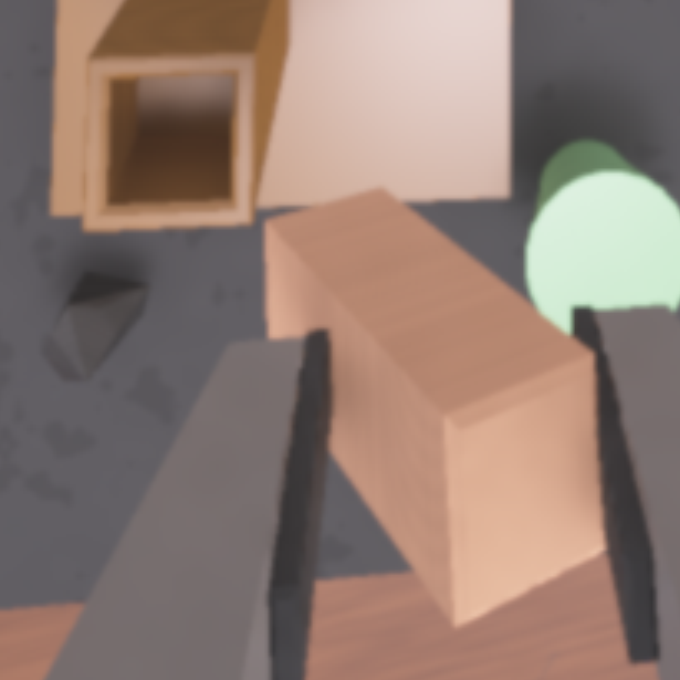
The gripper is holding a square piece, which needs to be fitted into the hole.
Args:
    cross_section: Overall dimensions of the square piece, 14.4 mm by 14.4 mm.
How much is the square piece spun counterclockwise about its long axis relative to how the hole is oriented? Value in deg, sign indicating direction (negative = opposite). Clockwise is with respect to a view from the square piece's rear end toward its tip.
2
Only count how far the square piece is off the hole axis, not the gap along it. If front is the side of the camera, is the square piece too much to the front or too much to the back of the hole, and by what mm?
Too much to the back, 4.0 mm.
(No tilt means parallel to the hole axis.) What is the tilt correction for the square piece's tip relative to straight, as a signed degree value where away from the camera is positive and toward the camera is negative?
-14°
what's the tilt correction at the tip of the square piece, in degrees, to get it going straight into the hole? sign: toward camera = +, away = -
+14°
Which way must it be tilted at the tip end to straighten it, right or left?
right
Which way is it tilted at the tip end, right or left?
left
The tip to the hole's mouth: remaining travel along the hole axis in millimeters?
12.9 mm
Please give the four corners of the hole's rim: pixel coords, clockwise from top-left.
(107, 80), (233, 76), (230, 204), (104, 209)
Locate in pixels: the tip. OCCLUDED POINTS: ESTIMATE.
(324, 268)
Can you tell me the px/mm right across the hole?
8.0
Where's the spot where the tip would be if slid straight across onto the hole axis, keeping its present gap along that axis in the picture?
(147, 198)
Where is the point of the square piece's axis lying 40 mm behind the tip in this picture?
(498, 452)
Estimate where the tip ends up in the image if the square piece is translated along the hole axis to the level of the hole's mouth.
(330, 206)
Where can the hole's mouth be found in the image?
(169, 142)
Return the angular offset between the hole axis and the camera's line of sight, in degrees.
27°
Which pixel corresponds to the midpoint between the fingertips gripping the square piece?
(452, 355)
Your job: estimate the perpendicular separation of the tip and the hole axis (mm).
22.0 mm
